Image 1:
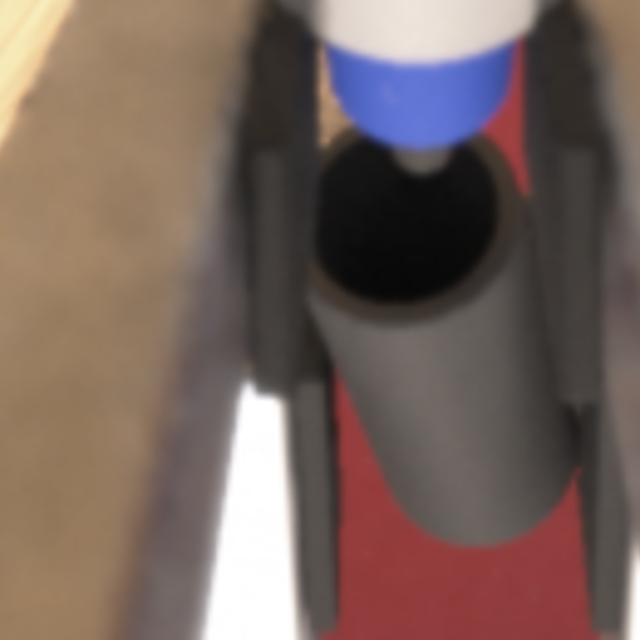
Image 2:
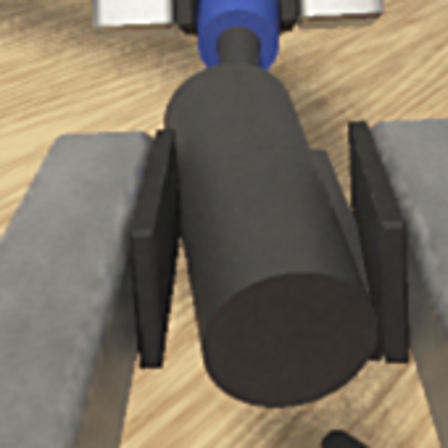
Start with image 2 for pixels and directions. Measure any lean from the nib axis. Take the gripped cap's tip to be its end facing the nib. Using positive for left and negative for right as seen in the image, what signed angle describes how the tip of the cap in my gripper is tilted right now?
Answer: 9°

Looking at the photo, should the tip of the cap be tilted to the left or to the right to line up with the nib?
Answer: To the right.

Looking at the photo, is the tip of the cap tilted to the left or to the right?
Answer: To the left.

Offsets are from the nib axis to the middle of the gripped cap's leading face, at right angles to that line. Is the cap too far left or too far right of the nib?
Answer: left
